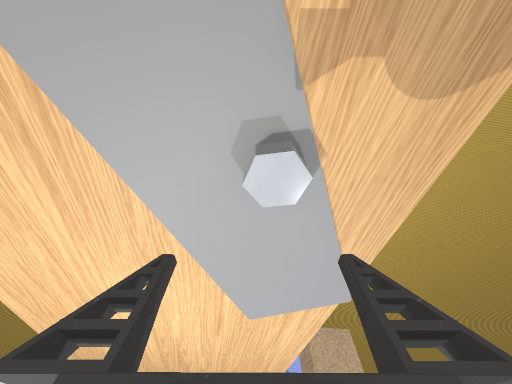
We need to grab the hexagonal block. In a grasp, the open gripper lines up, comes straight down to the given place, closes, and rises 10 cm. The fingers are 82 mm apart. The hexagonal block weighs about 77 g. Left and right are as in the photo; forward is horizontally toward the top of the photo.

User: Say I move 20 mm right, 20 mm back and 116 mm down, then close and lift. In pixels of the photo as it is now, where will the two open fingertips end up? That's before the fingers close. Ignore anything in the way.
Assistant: (237, 178) and (314, 178)

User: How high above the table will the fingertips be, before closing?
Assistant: 12 mm

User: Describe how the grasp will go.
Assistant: It's held firmly, and lifts cleanly.

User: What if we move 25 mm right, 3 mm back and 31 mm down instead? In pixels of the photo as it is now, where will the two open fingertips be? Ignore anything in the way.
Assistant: (232, 220) and (359, 220)

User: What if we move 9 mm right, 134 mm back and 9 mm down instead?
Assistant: (222, 342) and (310, 342)
